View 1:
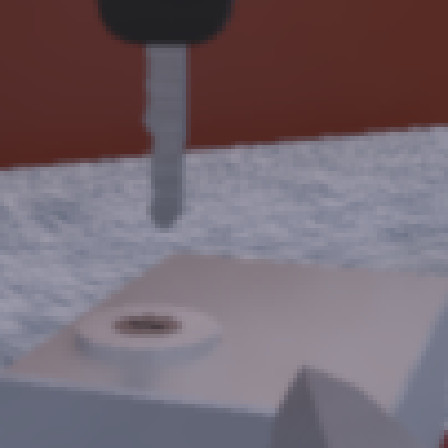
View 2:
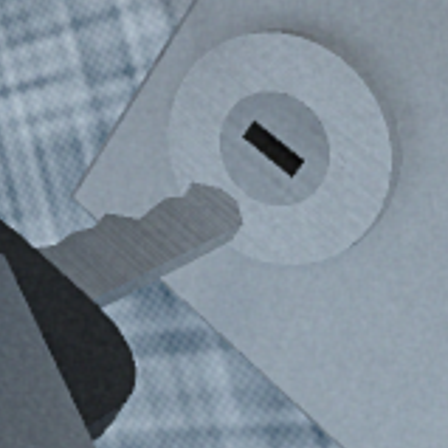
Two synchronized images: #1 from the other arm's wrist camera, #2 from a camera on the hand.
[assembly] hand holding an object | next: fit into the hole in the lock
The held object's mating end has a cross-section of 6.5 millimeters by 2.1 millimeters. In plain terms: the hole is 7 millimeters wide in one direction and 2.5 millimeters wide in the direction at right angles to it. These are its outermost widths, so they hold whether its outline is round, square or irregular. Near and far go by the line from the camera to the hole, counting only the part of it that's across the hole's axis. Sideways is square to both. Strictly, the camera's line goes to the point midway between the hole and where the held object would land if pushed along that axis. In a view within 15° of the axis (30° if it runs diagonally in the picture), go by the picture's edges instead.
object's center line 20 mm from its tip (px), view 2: [118, 251]
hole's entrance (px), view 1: [147, 325]

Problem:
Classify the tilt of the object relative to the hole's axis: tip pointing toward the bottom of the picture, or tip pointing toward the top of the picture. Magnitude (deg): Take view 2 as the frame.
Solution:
0 degrees
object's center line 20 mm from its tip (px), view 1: [164, 110]
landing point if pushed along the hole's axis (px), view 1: [164, 327]
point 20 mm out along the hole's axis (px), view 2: [188, 183]
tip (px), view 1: [164, 228]
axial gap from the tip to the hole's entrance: 18 mm

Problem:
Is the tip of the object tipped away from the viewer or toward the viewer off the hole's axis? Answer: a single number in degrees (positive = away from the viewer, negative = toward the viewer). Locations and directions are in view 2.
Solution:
0
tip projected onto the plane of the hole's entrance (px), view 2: [297, 169]
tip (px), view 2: [223, 203]

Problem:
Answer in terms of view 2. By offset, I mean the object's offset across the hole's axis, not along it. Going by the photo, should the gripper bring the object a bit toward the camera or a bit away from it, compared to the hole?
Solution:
A bit away from the camera, 1 mm.

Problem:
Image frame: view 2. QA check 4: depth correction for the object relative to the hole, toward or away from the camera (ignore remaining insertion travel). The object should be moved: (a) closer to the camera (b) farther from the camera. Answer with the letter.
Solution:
b
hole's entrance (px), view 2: [273, 148]
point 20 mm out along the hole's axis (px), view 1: [146, 215]
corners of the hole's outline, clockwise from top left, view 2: [254, 119], [305, 160], [292, 178], [242, 137]
